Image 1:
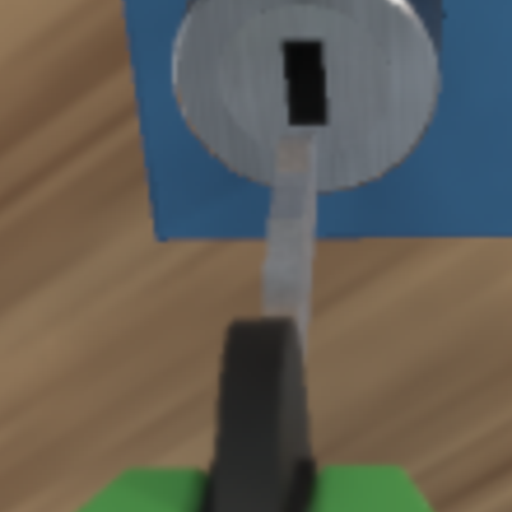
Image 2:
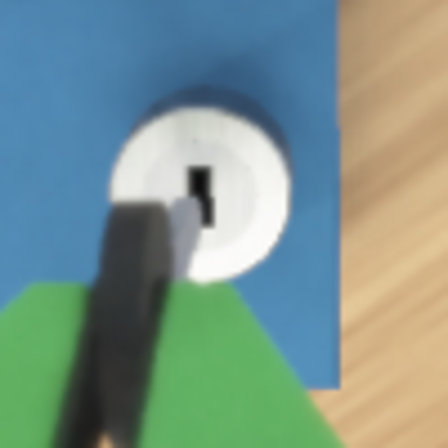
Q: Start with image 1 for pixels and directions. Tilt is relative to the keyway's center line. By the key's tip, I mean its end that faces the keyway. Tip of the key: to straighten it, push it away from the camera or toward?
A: Away
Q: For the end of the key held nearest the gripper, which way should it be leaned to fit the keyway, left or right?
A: left
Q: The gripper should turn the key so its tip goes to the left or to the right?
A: So the tip goes to the right.
